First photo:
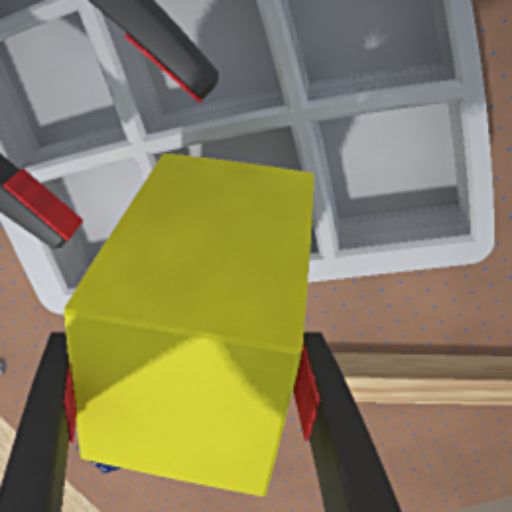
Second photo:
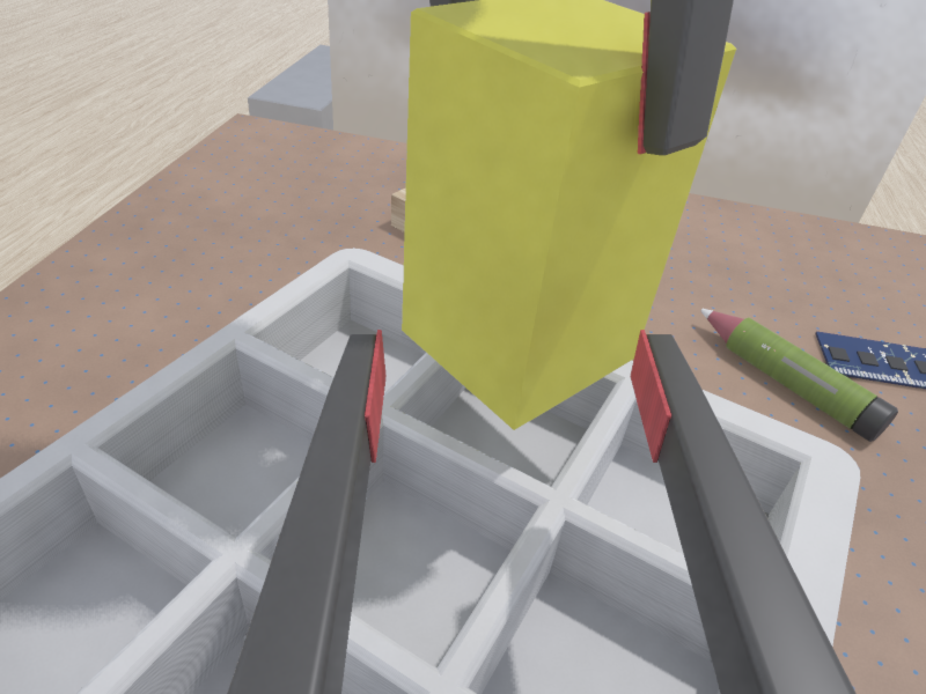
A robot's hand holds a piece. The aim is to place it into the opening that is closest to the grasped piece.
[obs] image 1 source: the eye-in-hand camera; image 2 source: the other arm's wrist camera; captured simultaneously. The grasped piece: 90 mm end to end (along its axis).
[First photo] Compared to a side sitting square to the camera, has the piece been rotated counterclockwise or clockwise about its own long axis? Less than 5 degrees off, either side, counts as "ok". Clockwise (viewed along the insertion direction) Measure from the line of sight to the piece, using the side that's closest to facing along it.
Counterclockwise

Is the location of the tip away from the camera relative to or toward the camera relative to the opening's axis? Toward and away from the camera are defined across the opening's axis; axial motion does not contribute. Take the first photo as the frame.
Toward

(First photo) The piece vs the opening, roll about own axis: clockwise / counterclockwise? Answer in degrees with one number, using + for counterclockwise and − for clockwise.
-20
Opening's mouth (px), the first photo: [238, 205]
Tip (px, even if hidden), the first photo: [232, 226]
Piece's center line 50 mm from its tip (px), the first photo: [206, 311]
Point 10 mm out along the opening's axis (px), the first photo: [234, 217]
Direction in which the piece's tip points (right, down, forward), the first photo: [0.26, -0.62, 0.74]
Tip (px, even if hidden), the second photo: [517, 346]
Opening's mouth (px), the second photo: [512, 391]
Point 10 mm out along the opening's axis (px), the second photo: [517, 368]
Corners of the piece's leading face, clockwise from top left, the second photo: [405, 333], [520, 282], [629, 360], [513, 429]
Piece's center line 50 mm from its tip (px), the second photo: [544, 195]
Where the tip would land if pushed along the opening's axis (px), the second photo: [509, 391]
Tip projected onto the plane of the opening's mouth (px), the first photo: [239, 203]
